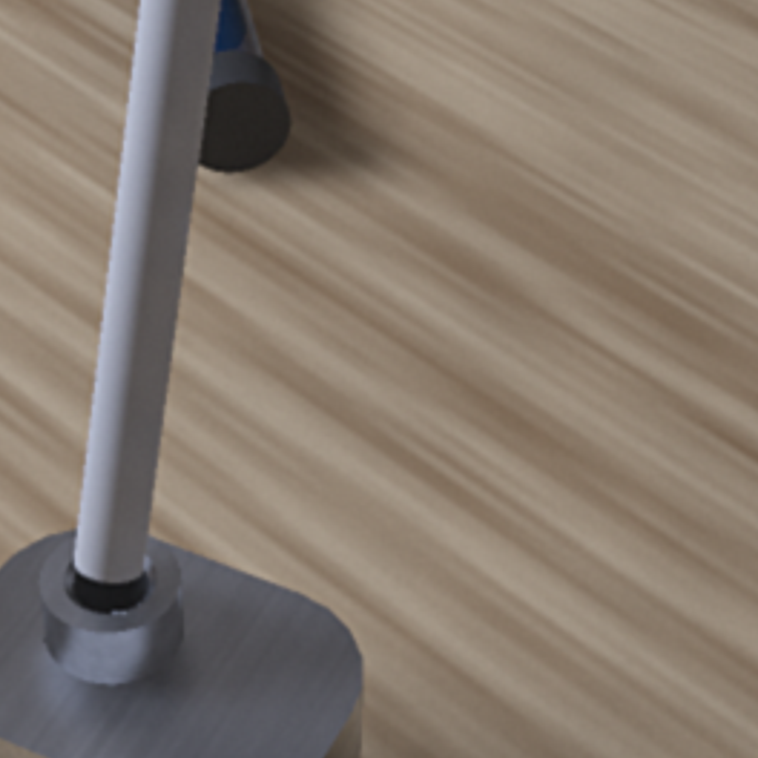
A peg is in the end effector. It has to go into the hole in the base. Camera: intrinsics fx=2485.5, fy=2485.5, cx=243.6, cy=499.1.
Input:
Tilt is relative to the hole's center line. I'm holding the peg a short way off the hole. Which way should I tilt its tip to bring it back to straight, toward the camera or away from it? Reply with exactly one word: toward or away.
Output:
away

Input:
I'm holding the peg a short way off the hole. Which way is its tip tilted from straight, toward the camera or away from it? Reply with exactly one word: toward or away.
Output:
toward

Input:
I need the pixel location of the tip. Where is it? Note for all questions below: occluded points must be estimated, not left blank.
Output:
(108, 564)

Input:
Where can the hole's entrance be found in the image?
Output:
(110, 579)

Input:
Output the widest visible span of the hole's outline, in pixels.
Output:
78 px

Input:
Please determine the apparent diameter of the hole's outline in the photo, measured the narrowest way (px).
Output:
57 px

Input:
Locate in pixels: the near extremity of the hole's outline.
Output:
(112, 608)

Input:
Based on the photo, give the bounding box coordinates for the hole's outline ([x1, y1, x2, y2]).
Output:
[71, 550, 148, 608]

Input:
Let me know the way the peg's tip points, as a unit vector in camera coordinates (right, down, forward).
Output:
[-0.13, 0.87, 0.48]

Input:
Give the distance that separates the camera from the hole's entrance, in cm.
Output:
25.3 cm

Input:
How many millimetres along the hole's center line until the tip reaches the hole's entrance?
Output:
2.3 mm

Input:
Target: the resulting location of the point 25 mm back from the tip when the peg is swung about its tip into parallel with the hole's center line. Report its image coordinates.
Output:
(95, 384)

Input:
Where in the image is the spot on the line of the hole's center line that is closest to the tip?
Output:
(109, 564)

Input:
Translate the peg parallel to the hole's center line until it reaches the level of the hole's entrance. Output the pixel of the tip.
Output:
(110, 579)
